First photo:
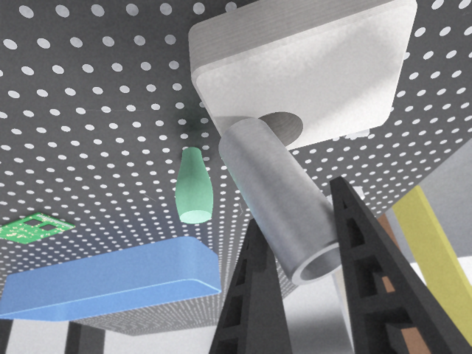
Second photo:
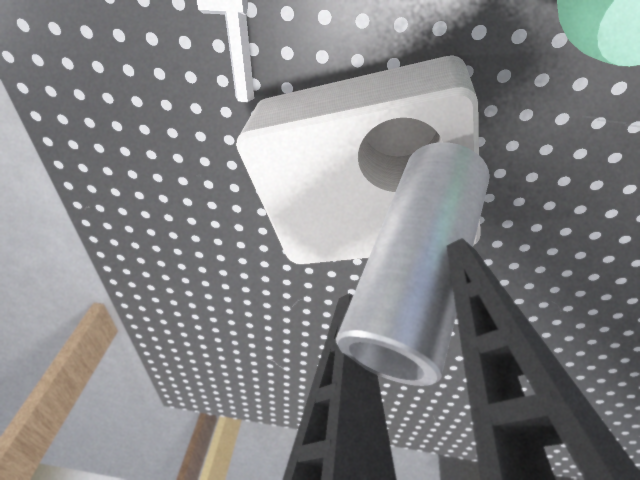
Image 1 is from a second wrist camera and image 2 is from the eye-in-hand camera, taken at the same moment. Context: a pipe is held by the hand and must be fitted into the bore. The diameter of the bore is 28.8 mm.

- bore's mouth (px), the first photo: (273, 132)
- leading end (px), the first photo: (244, 142)
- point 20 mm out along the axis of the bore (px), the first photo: (282, 166)
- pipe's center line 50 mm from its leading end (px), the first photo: (299, 224)
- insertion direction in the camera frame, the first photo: [-0.12, -0.85, 0.51]
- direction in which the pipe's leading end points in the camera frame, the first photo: [-0.36, -0.67, 0.65]
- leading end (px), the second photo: (446, 174)
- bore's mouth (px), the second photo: (400, 157)
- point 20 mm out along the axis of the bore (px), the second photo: (400, 192)
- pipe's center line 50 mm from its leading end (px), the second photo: (404, 303)
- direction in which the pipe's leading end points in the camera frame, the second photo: [0.39, -0.77, 0.50]
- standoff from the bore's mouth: 5 mm
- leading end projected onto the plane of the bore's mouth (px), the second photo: (444, 165)
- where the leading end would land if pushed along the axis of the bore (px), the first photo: (243, 133)
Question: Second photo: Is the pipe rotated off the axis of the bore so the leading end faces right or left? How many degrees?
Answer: right, 17 degrees
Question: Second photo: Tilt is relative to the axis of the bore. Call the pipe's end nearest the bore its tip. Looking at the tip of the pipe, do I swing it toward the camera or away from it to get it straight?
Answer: Away
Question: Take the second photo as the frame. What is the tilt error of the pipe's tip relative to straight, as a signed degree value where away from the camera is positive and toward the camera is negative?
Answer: -8°
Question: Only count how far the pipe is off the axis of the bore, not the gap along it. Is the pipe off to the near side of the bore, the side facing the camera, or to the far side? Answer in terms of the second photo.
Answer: far
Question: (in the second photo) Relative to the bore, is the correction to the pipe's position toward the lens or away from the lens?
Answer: Toward the lens
